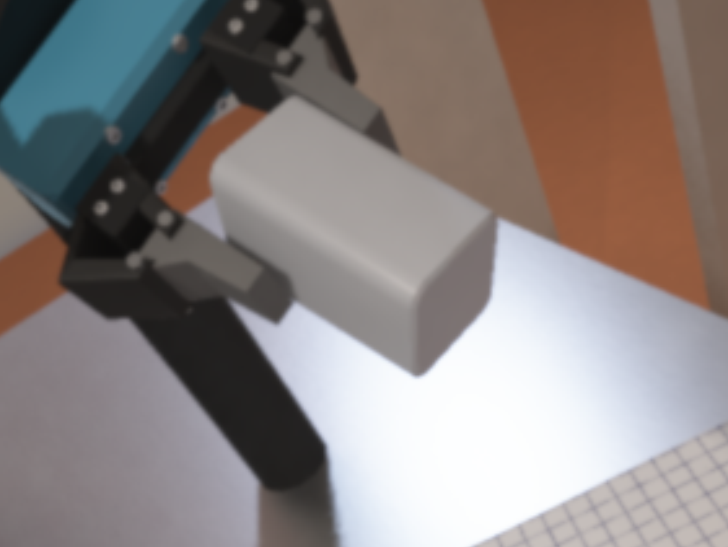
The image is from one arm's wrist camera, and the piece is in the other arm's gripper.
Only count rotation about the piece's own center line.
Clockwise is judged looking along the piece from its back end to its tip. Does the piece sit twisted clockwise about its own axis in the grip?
no
